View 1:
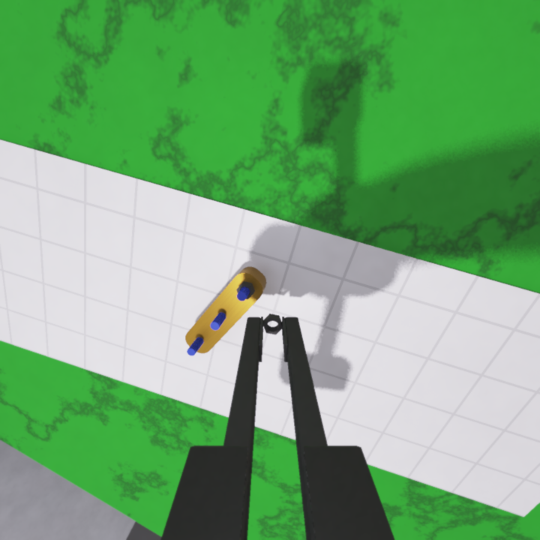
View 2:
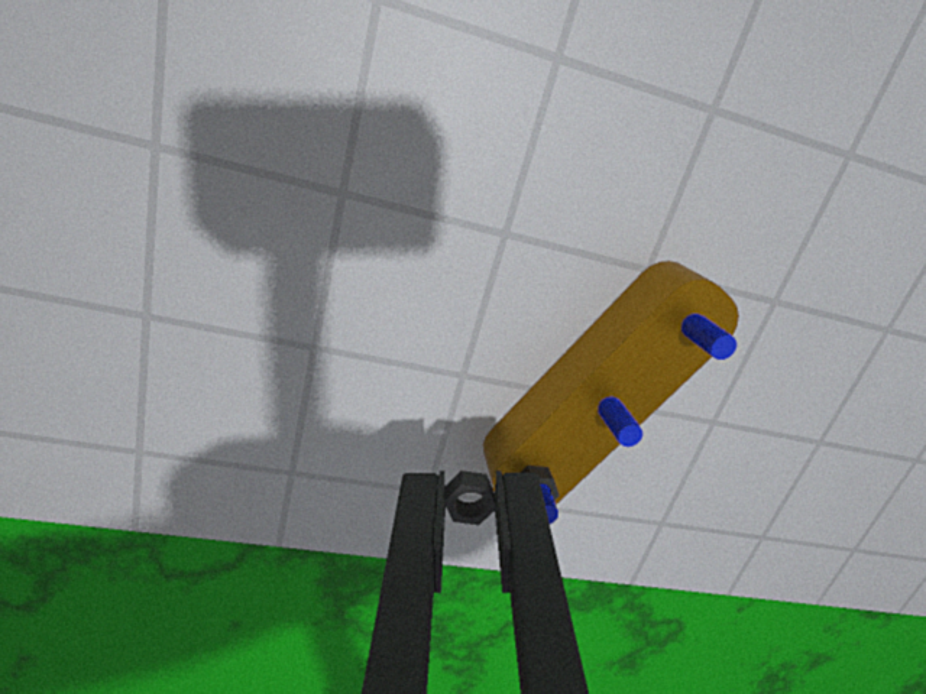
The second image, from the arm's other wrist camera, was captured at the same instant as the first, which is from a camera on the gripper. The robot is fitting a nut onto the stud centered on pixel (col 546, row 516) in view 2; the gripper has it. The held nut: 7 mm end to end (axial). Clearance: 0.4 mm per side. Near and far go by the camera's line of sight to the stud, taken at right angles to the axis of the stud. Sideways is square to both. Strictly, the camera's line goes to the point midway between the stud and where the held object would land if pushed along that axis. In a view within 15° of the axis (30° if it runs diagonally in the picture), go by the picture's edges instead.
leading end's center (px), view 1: [272, 321]
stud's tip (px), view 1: [241, 296]
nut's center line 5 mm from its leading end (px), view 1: [272, 325]
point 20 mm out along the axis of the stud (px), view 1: [233, 308]
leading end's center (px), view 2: [469, 489]
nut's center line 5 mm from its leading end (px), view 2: [470, 501]
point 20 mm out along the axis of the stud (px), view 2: [566, 566]
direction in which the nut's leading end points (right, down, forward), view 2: [-0.03, -0.40, 0.92]
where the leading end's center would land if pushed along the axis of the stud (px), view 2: [467, 478]
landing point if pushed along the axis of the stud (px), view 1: [273, 318]
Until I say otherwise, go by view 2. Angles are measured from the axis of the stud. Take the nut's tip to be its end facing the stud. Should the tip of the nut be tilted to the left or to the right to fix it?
The tip should be tilted to the left.
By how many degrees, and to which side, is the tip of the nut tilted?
5° to the right
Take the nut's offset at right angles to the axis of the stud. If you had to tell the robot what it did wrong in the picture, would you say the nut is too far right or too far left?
I'd say it's too far left.
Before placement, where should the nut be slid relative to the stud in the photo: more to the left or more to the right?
It should be slid more to the right.
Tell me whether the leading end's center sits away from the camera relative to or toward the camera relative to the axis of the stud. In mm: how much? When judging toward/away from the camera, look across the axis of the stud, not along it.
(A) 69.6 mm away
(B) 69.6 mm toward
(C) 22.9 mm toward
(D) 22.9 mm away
C
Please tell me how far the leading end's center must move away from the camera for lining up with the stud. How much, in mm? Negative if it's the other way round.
22.9
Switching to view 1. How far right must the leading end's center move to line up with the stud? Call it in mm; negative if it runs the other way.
-29.5
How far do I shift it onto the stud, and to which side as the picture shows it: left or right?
29.5 mm to the left
